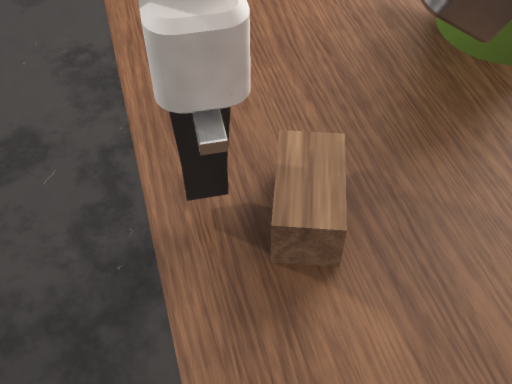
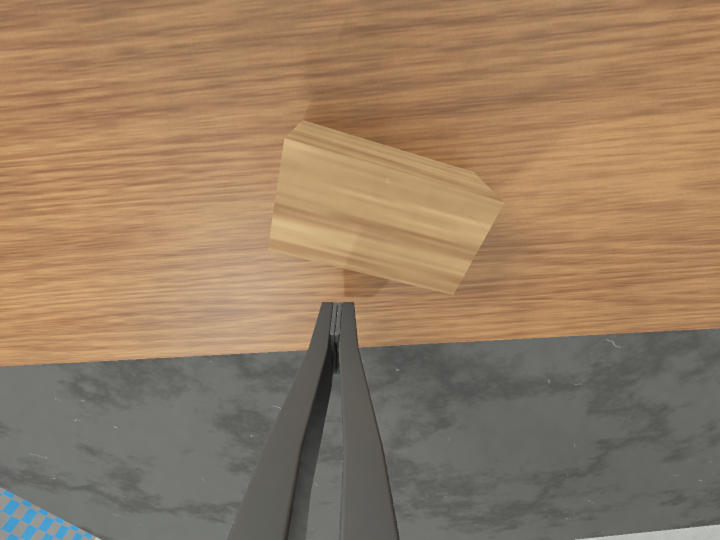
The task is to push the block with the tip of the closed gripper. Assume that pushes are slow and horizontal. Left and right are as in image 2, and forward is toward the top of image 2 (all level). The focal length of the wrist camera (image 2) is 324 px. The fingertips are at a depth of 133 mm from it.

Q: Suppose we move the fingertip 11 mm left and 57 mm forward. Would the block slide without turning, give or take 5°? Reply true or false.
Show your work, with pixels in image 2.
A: The push goes from (339, 322) to (298, 185).
In image 2, it goes mostly up.
The center of mass is at (378, 208).
The push's line passes left of the center of mass.
Pushing up, left of the center of mass, turns it clockwise.
Answer: false
